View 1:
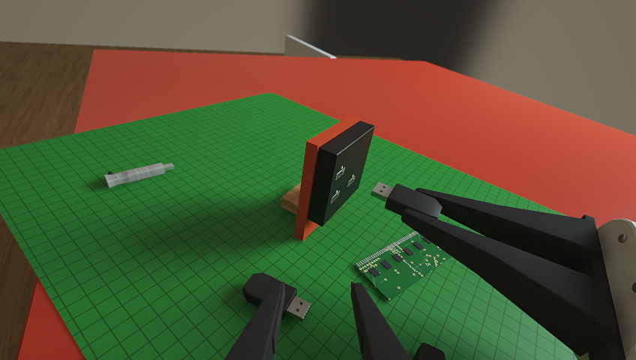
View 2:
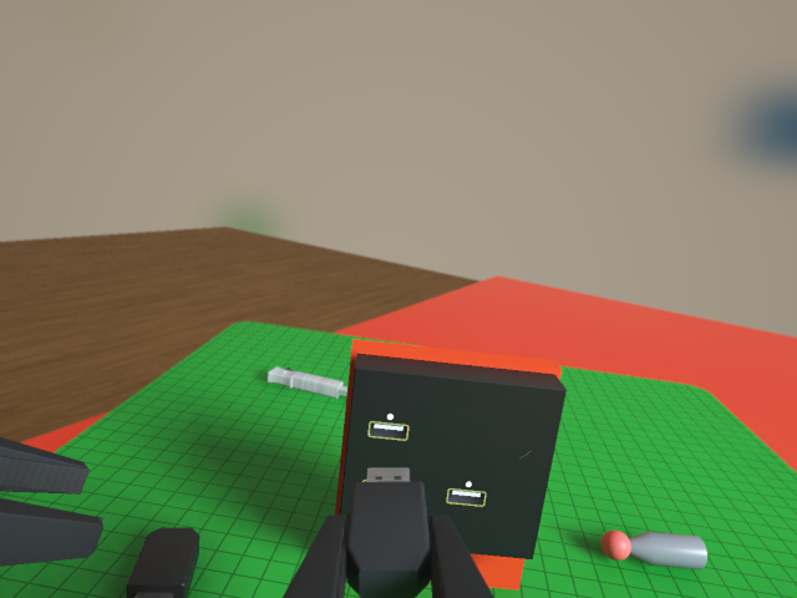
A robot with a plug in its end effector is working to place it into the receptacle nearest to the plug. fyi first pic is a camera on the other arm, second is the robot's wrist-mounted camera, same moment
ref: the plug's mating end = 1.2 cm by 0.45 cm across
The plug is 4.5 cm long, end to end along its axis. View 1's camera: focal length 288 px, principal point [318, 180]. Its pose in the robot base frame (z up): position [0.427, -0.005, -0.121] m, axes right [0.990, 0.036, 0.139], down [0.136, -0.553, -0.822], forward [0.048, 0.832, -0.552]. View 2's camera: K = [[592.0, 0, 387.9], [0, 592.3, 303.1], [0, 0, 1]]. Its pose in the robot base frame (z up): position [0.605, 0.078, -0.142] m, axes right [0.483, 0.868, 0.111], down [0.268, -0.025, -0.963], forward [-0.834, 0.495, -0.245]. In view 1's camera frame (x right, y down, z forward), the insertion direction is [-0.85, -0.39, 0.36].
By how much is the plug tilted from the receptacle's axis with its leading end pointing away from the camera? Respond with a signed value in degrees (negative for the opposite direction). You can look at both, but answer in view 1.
0

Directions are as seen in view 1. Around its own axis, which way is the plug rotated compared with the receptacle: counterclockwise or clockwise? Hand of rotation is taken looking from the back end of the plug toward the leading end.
counterclockwise
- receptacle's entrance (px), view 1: [340, 173]
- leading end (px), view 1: [374, 188]
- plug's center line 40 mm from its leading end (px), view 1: [431, 212]
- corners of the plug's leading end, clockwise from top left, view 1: [378, 181], [377, 186], [370, 195], [371, 190]
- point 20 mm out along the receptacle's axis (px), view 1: [365, 184]
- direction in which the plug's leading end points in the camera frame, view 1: [-0.85, -0.39, 0.36]
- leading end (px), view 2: [388, 474]
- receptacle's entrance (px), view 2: [388, 430]
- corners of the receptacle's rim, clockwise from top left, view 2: [370, 422], [407, 426], [406, 439], [369, 435]
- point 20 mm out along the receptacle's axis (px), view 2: [388, 461]
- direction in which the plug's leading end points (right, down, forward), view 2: [0.00, -0.24, 0.97]
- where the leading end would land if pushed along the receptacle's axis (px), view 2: [388, 431]
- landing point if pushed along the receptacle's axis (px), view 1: [340, 173]
